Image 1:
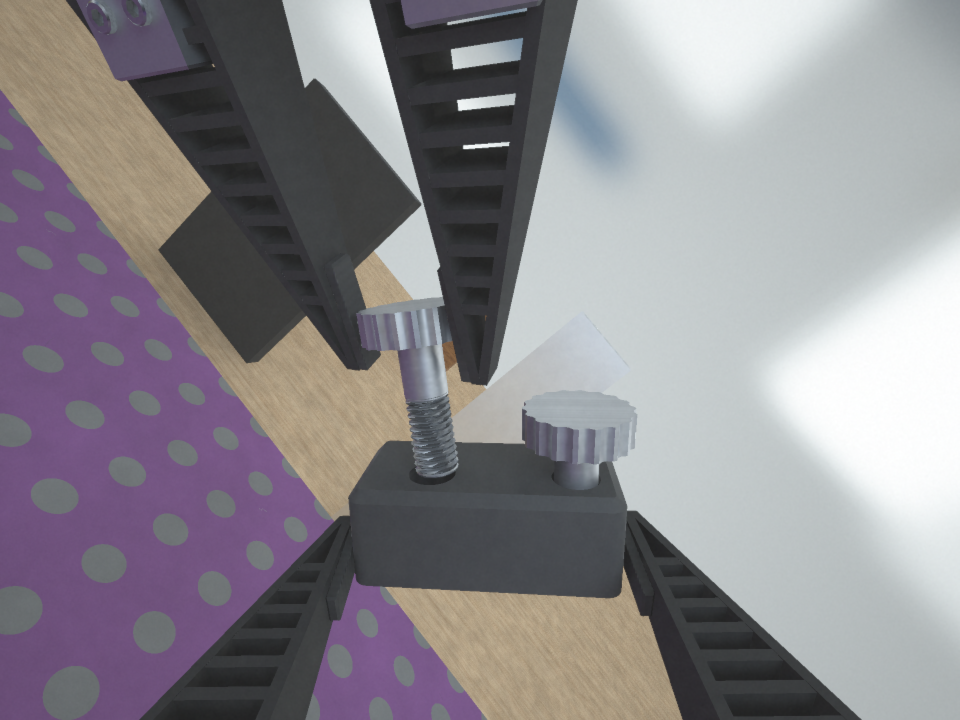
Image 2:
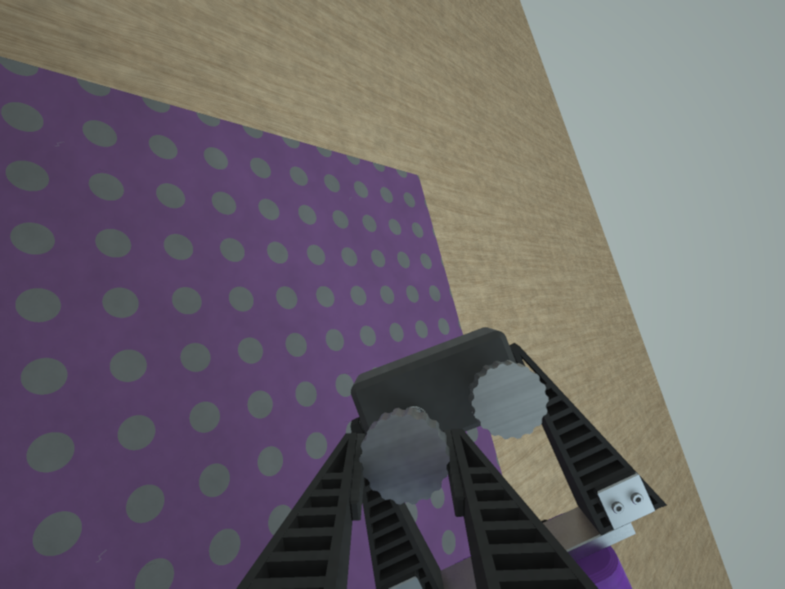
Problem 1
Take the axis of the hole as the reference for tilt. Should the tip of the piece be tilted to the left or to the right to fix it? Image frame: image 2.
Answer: The tip should be tilted to the left.

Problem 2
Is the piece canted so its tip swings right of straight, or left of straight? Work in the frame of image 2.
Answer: Right

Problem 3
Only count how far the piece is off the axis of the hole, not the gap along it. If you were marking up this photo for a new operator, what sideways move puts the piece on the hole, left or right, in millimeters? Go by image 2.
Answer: Left, 1.0 mm

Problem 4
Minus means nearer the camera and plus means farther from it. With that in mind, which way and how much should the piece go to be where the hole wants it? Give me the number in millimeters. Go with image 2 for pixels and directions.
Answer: +1.0 mm

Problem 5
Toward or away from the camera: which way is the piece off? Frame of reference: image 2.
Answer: Toward the camera

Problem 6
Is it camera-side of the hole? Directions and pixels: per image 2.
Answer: Yes.
